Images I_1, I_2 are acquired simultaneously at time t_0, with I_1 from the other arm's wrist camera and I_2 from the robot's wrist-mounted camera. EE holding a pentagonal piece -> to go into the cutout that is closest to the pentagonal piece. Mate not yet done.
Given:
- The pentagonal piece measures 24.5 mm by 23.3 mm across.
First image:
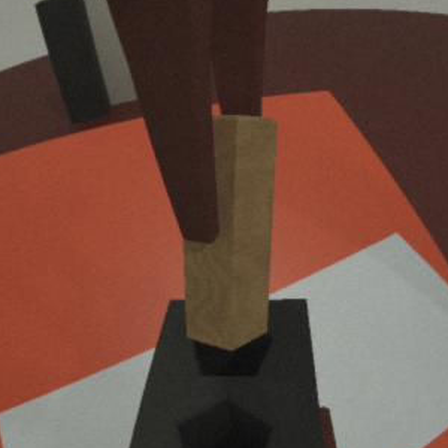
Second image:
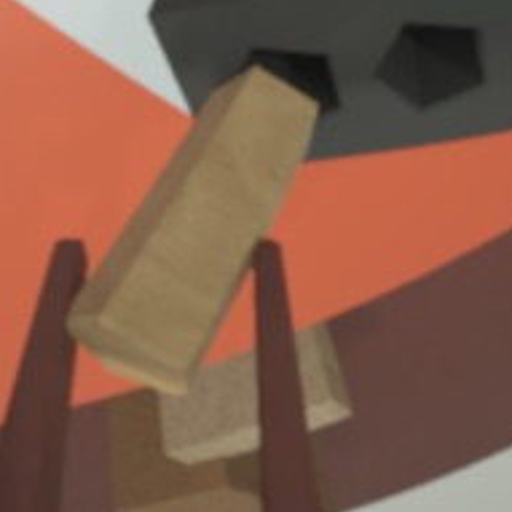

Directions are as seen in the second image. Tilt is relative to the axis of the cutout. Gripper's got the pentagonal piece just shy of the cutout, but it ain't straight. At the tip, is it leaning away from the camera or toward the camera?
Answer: Toward

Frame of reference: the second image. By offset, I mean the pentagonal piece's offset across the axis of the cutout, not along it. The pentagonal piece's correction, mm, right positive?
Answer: 3 mm

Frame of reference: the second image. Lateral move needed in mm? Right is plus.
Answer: 3 mm

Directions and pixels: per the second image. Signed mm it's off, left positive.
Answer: 3 mm

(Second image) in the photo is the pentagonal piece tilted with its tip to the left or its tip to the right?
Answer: right

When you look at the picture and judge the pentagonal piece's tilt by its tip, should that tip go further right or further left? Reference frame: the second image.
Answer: The tip should go further left.

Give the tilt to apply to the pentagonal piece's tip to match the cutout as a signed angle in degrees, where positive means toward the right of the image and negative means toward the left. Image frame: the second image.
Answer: -15°

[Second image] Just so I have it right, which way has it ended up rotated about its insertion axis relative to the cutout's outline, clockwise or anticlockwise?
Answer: Clockwise

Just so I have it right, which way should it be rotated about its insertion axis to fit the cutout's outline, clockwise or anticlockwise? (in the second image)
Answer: Anticlockwise

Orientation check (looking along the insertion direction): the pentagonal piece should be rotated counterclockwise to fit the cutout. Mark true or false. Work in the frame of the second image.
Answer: True

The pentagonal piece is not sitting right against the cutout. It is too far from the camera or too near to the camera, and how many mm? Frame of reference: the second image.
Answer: Too far from the camera, by 3 mm.

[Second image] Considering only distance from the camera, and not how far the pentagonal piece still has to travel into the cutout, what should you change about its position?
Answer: Move it closer to the camera

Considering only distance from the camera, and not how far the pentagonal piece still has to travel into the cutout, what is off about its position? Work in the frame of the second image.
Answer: It is too far from the camera
